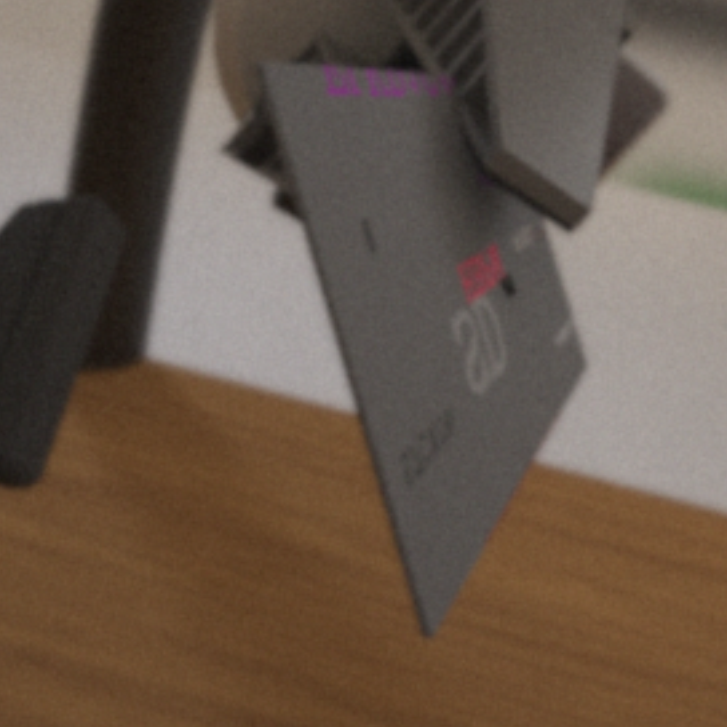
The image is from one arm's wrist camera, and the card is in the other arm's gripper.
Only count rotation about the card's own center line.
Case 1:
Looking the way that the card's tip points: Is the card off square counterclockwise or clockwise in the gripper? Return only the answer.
counterclockwise
